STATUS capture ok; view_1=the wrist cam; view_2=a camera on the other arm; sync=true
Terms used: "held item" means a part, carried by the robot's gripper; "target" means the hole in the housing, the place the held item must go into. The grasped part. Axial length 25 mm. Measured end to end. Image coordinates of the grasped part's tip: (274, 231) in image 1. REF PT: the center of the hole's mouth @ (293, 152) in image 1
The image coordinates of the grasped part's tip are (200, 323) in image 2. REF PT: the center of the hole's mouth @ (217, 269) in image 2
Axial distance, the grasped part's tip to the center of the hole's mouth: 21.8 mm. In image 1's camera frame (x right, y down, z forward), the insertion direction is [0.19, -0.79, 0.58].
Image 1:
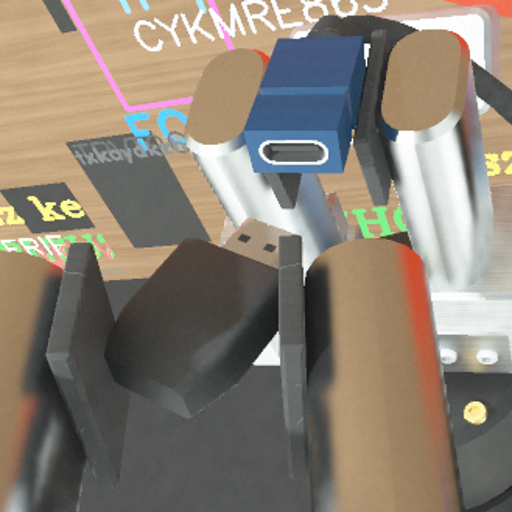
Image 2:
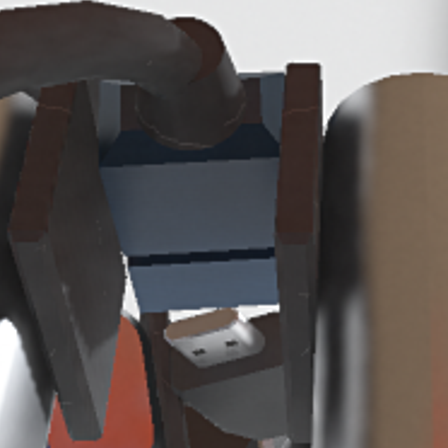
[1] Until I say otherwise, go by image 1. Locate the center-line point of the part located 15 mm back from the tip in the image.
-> (199, 321)
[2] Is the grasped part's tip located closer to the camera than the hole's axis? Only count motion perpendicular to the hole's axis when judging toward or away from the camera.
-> yes
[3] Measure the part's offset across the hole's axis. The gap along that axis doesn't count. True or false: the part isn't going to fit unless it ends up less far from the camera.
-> False
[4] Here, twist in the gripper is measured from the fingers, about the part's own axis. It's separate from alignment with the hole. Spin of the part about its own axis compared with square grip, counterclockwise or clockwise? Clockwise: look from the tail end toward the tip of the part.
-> counterclockwise
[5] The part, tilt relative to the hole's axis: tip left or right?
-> right
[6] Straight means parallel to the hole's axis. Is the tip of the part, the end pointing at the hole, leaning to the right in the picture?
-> Yes
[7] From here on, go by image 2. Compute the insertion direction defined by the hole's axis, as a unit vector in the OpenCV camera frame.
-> [0.02, -0.47, -0.88]
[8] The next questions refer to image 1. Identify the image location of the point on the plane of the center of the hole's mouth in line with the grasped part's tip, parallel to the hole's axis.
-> (310, 117)
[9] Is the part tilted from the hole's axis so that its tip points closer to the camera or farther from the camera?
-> closer
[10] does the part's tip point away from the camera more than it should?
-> no
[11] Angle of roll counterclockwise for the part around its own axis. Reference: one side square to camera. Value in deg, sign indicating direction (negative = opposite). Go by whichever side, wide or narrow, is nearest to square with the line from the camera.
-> 36
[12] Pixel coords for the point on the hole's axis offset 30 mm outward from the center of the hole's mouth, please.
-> (242, 315)
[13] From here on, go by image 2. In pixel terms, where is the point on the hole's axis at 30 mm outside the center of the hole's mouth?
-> (239, 406)
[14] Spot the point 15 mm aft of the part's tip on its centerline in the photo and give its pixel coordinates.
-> (261, 378)
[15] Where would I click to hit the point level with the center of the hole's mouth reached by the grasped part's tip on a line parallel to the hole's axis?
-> (178, 213)
